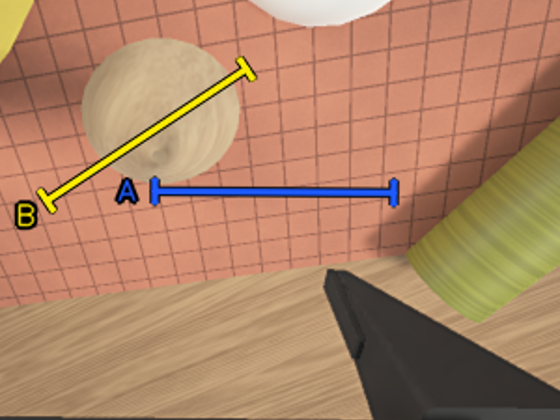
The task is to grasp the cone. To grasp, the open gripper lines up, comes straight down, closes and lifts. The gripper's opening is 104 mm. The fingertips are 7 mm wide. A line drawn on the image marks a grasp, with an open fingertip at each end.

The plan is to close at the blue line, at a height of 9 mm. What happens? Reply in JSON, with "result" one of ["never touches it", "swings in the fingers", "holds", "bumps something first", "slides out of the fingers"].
{"result": "never touches it"}
